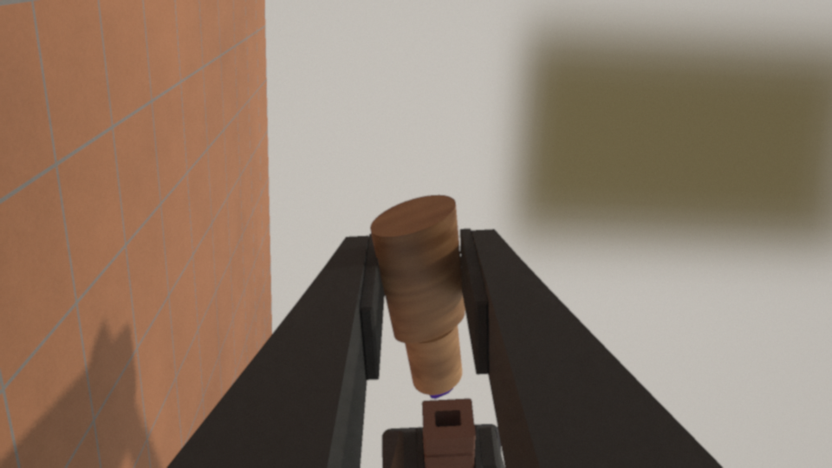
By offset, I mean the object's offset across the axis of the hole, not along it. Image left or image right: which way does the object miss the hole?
Image left
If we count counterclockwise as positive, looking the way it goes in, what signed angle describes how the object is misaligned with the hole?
20.6°
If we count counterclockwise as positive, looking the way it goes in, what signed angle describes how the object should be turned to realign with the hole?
-20.6°
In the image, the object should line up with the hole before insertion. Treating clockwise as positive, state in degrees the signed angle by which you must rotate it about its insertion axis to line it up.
+20.6°
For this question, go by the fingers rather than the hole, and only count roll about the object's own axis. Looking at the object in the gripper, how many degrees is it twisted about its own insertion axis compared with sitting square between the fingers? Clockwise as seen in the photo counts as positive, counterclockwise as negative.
-20.6°
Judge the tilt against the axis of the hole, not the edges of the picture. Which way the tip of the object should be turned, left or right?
It should be turned to the left.
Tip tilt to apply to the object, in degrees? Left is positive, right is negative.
+3.6°
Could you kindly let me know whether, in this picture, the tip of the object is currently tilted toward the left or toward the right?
The tip is tilted toward the right.
